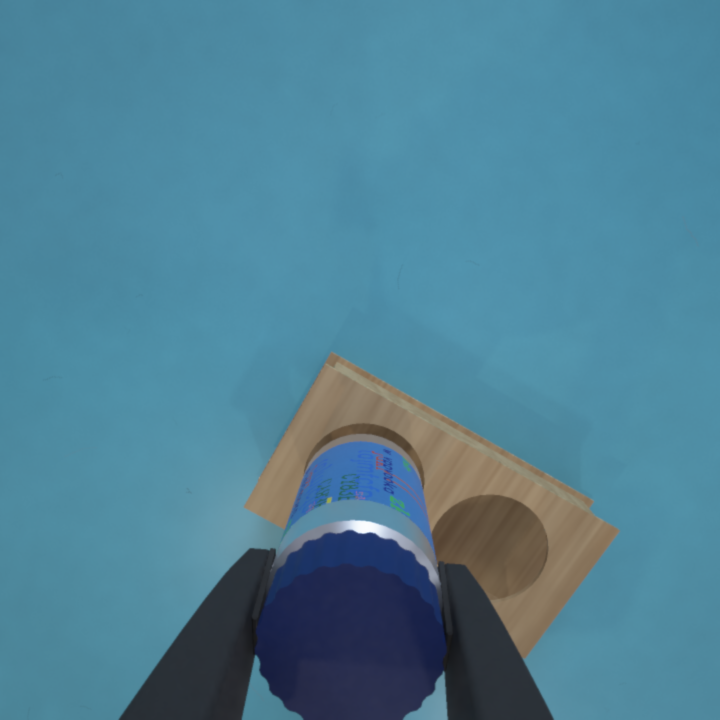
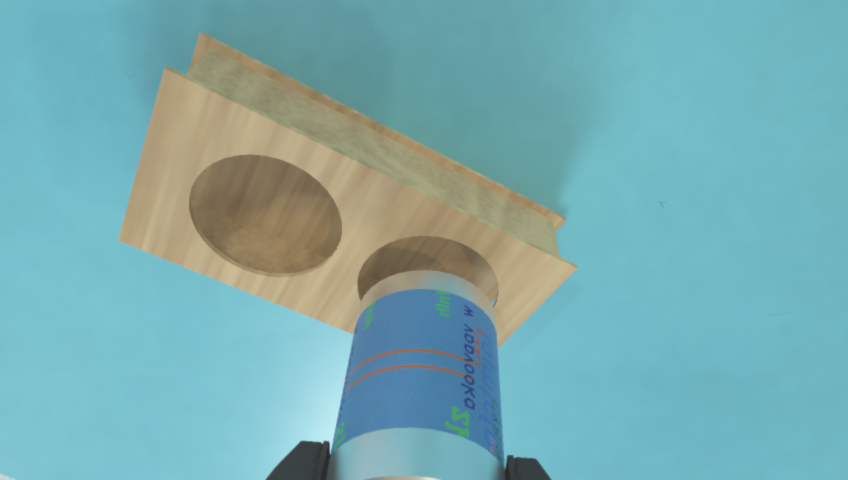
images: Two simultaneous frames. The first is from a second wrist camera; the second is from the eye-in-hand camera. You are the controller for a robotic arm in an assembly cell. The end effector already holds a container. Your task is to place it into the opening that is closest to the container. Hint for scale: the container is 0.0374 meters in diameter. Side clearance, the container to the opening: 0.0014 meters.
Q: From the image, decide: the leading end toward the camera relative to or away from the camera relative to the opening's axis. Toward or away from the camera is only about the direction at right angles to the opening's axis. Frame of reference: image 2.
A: away
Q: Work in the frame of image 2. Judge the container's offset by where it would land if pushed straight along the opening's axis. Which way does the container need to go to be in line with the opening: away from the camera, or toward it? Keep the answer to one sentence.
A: It needs to go toward the camera.
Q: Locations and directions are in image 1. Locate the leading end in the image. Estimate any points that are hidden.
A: (362, 488)
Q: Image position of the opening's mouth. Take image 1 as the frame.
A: (363, 481)
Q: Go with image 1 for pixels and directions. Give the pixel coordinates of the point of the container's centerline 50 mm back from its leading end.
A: (354, 583)
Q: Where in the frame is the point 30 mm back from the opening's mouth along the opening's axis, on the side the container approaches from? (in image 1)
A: (360, 526)
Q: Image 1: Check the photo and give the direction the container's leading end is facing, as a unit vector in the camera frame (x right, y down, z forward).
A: [0.04, -0.19, 0.98]
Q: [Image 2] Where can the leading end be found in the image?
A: (427, 315)
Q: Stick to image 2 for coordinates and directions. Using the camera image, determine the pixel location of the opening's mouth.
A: (427, 291)
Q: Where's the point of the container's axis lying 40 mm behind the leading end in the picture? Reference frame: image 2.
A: (418, 448)
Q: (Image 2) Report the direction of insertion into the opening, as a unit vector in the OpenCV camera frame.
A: [0.06, -0.62, 0.78]
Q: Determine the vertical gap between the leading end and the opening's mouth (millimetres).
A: 8.4 mm
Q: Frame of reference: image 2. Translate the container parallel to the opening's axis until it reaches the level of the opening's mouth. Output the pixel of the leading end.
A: (428, 294)
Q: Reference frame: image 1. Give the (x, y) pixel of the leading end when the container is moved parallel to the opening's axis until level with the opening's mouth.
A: (362, 477)
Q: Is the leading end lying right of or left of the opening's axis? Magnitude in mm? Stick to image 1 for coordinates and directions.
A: left, 0.4 mm
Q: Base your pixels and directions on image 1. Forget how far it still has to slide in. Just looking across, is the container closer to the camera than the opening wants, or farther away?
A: closer
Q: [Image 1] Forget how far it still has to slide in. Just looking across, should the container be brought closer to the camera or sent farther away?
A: farther away
